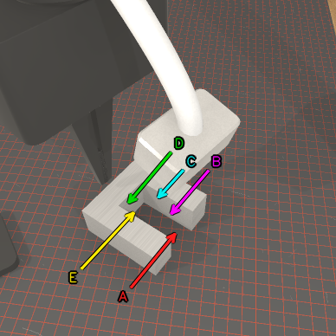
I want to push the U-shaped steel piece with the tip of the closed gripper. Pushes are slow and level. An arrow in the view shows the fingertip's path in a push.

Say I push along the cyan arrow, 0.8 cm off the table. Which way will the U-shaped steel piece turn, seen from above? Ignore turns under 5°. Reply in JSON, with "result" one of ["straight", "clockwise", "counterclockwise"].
{"result": "straight"}
